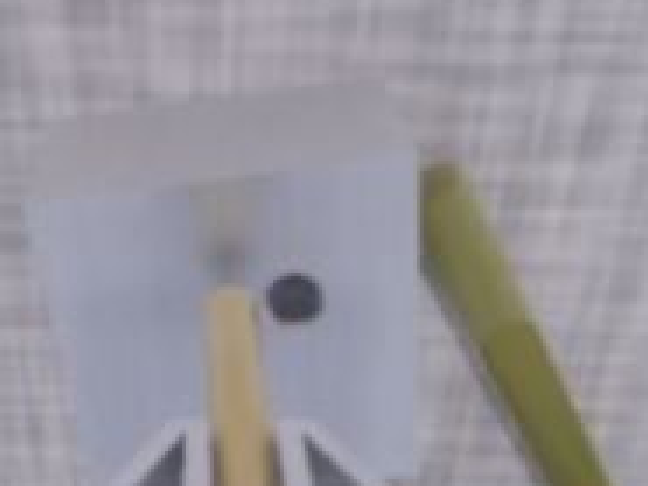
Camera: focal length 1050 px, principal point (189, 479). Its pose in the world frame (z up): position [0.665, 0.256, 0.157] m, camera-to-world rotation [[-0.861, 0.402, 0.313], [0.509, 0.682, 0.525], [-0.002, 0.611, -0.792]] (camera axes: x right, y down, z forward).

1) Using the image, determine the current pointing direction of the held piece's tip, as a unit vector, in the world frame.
[0.03, 0.04, -1.00]
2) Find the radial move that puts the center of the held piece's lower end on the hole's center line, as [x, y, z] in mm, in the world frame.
[-6.2, 6.5, 0.0]
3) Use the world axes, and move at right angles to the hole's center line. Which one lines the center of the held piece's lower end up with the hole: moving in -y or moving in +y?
+y
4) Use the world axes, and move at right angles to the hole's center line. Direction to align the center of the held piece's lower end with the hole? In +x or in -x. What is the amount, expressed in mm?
-x, 6 mm
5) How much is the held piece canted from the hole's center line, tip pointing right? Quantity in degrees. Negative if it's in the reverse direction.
-0.5
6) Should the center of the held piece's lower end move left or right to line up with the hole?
Right
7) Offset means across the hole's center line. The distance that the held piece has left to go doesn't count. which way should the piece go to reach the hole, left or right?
right
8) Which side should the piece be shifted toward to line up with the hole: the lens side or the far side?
the far side
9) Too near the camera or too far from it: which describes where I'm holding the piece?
Too near the camera.
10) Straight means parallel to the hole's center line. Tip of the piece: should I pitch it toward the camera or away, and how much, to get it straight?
Toward, 2.9°
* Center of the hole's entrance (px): (293, 301)
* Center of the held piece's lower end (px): (230, 311)
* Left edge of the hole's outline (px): (266, 304)
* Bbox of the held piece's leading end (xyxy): [203, 286, 257, 335]
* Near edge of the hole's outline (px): (291, 276)
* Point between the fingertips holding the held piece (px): (241, 448)
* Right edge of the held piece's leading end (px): (257, 307)
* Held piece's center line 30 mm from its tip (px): (240, 438)
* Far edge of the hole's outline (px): (295, 325)
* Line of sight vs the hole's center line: 28.5 degrees
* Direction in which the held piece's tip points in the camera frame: [0.00, -0.57, 0.82]
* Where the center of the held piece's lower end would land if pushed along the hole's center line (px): (229, 284)
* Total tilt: 2.9 degrees
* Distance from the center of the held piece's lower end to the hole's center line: 9 mm
